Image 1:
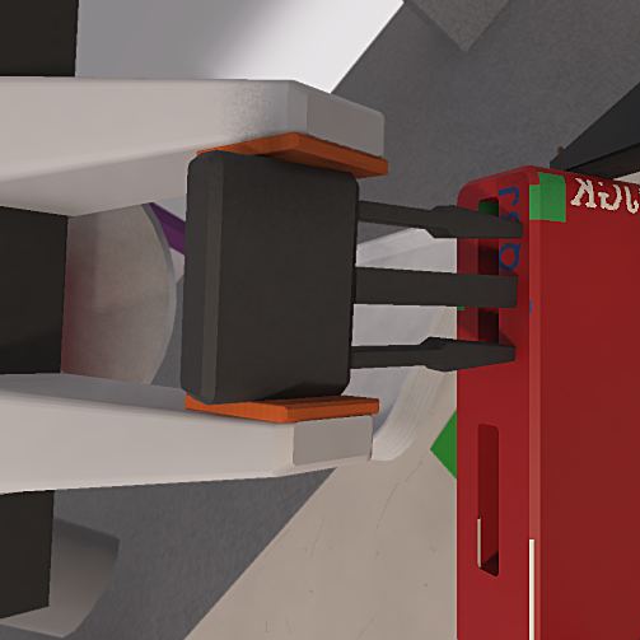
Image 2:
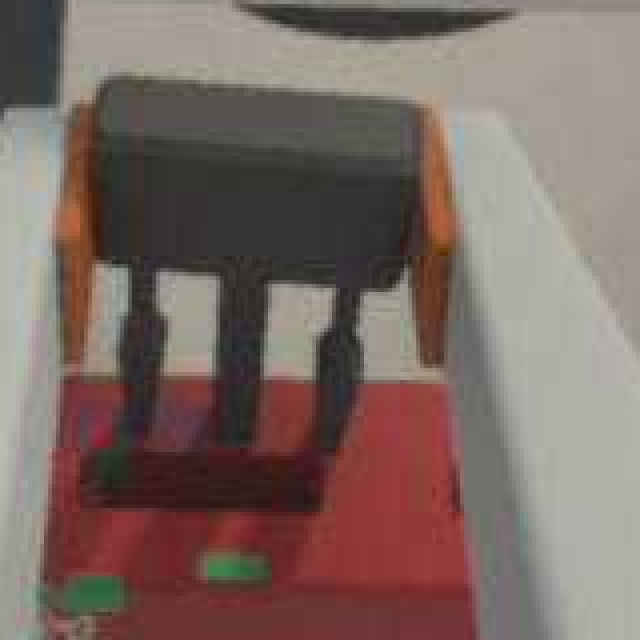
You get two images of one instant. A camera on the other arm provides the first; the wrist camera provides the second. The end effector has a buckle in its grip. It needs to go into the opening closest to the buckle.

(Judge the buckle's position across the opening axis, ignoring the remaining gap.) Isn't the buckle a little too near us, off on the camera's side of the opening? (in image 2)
No
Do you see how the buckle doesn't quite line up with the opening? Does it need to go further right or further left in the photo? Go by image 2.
It needs to go further left.
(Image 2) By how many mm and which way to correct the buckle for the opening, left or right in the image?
2.8 mm left
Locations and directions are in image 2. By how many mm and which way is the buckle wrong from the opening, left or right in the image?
2.8 mm right
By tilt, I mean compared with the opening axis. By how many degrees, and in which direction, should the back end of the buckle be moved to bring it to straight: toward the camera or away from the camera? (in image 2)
6°, toward the camera
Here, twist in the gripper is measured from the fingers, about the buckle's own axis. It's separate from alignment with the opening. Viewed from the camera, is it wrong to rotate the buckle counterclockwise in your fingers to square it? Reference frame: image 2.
No
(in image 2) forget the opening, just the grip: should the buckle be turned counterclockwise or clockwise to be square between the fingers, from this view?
counterclockwise
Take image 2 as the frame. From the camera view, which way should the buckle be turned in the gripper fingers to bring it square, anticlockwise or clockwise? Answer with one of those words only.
anticlockwise
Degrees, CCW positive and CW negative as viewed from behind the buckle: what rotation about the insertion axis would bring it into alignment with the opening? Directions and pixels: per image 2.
5°
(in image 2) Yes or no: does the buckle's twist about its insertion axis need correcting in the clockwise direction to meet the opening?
No
